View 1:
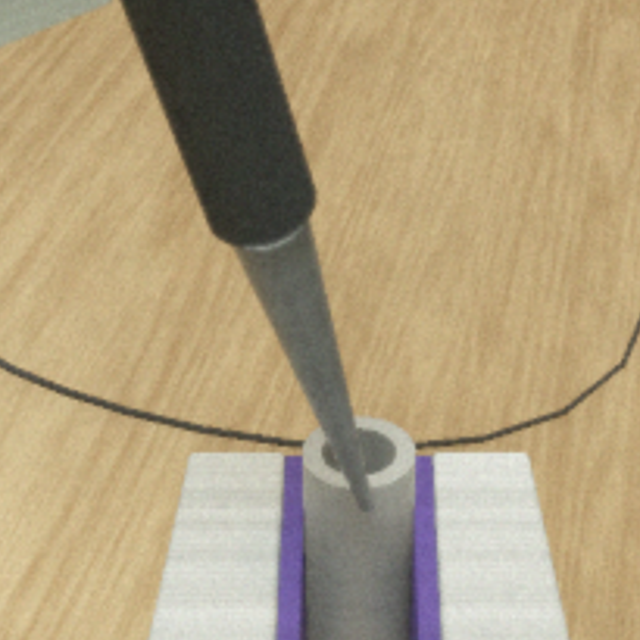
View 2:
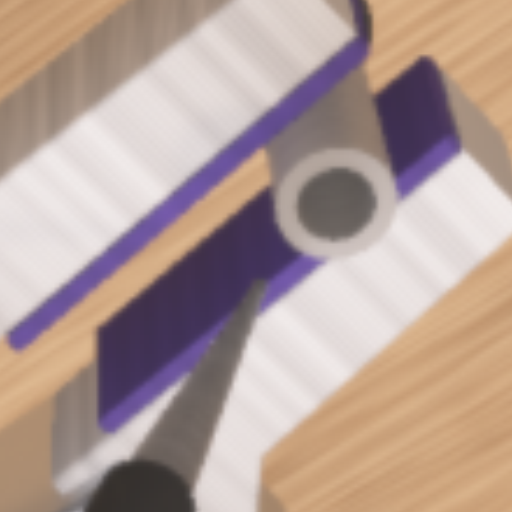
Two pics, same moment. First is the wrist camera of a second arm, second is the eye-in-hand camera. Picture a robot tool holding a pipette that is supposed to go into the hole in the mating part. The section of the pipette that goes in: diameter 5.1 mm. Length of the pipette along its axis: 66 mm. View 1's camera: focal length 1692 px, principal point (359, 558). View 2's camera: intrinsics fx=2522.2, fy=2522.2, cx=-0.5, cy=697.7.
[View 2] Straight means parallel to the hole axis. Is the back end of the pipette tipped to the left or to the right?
left
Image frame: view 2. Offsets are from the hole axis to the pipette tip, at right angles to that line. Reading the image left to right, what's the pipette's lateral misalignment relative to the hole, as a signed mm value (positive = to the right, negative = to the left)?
-6.4 mm
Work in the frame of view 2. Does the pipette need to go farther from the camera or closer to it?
Closer to the camera, by 4.6 mm.
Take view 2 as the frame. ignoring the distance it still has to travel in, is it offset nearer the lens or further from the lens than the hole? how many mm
further from the lens, 4.6 mm
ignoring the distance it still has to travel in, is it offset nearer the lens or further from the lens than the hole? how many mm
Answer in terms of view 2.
further from the lens, 4.6 mm
